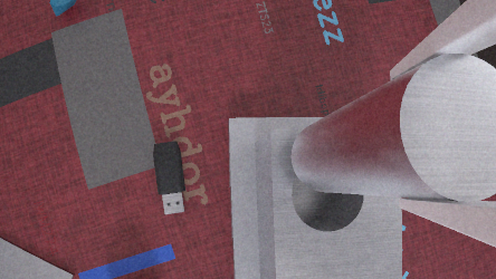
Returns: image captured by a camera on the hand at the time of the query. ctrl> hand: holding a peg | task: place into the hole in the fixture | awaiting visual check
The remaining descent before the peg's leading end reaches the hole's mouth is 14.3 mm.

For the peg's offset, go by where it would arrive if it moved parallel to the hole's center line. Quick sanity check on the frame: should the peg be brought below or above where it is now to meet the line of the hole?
Below
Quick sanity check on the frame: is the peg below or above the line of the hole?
Above
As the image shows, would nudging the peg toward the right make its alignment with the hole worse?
No
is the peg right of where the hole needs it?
no
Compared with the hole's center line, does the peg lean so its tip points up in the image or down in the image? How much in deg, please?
0°
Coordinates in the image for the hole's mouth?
(328, 194)
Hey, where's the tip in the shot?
(326, 156)
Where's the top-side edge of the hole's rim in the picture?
(328, 156)
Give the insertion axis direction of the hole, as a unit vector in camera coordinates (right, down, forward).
[-0.21, -0.06, 0.98]
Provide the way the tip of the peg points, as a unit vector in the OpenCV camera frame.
[-0.21, -0.06, 0.98]
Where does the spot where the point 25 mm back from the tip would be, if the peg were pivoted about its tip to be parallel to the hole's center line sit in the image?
(344, 152)
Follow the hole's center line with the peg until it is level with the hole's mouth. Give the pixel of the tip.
(317, 158)
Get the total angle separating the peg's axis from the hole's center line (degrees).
0
